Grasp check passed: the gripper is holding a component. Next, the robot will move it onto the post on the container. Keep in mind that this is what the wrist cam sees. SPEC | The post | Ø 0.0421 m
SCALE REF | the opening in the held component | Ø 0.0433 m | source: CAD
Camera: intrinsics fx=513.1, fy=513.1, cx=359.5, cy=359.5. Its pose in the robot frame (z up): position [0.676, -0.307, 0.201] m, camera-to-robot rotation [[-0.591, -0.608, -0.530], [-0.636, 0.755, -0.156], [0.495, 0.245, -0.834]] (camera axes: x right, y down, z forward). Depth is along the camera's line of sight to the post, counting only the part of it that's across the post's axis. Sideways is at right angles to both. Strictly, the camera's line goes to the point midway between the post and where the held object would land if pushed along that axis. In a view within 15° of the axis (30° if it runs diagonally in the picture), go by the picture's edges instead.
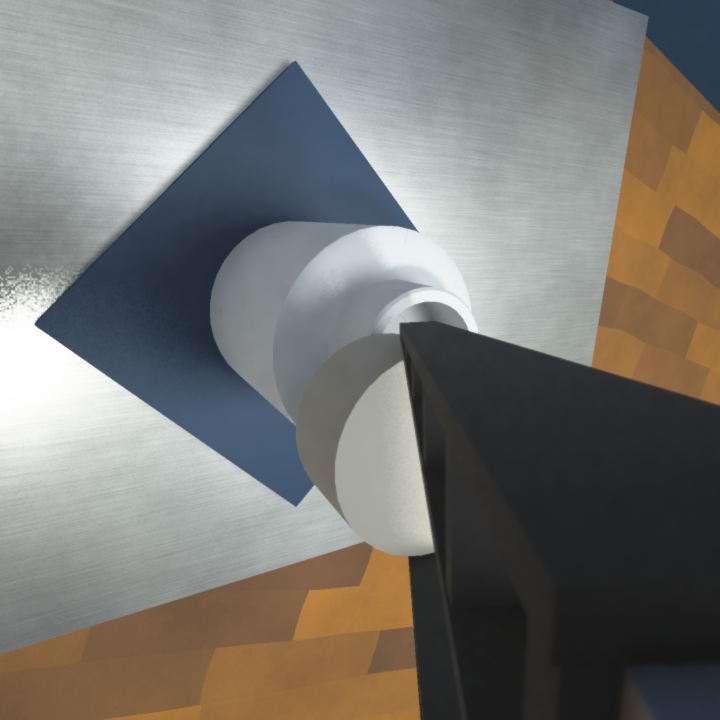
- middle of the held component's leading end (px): (381, 421)
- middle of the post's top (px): (424, 362)
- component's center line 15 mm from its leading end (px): (409, 439)
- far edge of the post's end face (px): (469, 389)
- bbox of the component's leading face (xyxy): [296, 333, 455, 505]
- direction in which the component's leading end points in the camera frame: [-0.42, -0.18, 0.89]
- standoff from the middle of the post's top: 2.8 mm
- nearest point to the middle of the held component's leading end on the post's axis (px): (430, 365)
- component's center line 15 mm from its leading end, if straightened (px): (414, 443)
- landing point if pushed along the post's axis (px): (375, 418)
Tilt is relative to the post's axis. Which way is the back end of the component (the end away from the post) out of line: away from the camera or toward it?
Toward it
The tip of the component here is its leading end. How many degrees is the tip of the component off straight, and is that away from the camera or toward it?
6°, away from the camera
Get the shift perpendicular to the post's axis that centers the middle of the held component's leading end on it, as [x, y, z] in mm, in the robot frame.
[-0.9, -20.5, 0.0]
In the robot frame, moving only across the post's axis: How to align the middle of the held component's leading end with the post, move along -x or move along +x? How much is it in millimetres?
-x, 0.9 mm
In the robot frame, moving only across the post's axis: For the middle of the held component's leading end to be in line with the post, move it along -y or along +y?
-y
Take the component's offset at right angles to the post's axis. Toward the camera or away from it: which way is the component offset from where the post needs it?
Toward
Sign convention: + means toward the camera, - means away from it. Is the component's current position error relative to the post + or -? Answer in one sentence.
The error is +.
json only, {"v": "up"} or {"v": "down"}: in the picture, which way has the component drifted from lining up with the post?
{"v": "down"}
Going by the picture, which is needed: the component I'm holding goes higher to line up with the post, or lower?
higher
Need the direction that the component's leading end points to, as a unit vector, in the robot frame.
[-0.11, -0.01, -0.99]
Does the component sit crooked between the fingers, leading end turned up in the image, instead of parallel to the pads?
no
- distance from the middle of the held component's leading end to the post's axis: 20.5 mm
